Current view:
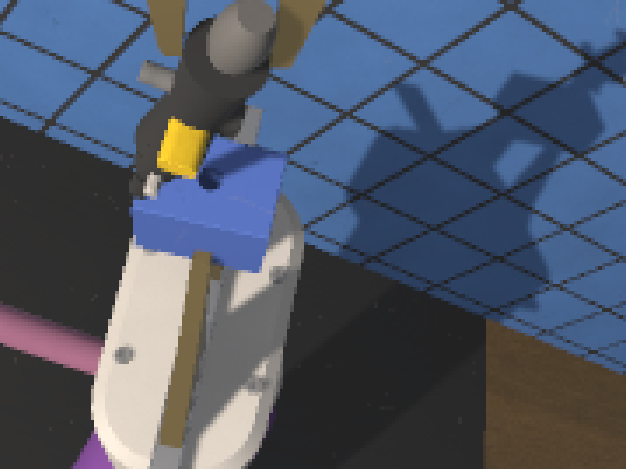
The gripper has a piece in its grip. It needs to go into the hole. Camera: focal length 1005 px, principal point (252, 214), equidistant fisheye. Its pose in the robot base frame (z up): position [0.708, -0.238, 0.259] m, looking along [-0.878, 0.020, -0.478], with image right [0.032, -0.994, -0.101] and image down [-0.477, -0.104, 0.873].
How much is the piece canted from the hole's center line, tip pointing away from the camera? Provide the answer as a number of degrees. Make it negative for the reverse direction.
4
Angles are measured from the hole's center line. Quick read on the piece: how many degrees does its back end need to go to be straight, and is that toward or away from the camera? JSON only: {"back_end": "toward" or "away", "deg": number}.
{"back_end": "away", "deg": 4}
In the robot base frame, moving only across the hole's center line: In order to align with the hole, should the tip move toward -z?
Yes
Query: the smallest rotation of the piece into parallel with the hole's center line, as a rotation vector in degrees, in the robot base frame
[-1, 3, 13]
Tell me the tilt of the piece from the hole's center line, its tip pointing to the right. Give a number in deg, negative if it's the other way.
-13
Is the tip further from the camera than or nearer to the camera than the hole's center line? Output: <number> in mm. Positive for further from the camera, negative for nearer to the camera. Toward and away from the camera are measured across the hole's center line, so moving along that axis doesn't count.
-8.5
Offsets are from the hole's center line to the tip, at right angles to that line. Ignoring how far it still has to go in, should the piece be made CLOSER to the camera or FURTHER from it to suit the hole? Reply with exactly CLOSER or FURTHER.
FURTHER
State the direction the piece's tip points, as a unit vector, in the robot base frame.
[-0.94, 0.29, -0.16]
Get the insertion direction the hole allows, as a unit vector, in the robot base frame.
[-0.99, 0.06, -0.12]
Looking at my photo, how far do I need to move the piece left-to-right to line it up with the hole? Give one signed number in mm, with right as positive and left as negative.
+13.1 mm
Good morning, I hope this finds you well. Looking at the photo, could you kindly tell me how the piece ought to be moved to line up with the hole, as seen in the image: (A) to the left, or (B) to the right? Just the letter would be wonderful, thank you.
B
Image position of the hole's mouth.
(210, 178)
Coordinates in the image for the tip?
(140, 187)
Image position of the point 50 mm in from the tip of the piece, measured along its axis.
(215, 75)
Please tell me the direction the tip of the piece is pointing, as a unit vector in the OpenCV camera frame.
[-0.30, 0.28, 0.91]
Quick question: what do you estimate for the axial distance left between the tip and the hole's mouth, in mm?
14.8 mm
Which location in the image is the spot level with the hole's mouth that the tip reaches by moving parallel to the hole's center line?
(142, 217)
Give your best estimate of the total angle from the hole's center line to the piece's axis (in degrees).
14°
